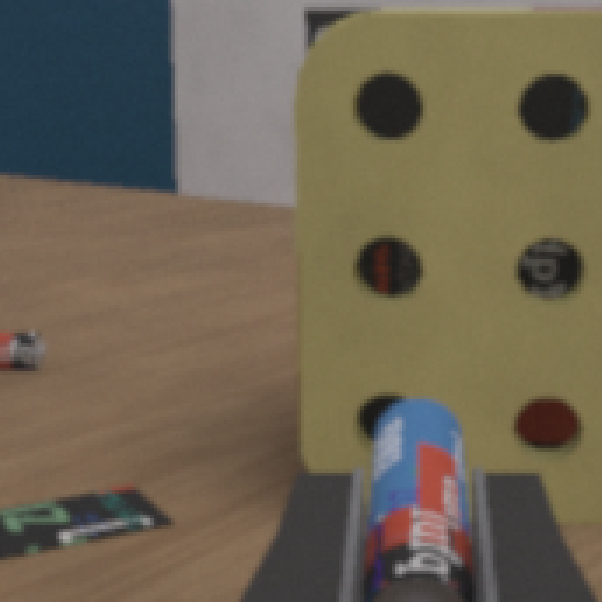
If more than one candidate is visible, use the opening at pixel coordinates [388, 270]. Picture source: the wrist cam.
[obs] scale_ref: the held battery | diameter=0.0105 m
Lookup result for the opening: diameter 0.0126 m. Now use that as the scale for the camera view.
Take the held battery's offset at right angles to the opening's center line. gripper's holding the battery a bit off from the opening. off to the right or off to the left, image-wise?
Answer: to the right
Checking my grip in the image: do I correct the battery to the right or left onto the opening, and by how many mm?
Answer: Left, 11 mm
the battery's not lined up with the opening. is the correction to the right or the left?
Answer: to the left
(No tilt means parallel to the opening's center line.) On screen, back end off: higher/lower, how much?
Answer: Lower, 4°
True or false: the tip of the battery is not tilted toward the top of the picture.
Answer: False
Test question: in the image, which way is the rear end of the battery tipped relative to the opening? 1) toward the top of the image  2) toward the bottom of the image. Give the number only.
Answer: 2
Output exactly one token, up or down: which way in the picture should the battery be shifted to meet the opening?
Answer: up
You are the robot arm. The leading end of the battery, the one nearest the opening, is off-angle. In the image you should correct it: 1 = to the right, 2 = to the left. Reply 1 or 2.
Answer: 1
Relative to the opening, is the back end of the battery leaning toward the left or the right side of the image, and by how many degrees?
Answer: Toward the right side, 3 degrees
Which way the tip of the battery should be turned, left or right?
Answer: It should be turned to the right.
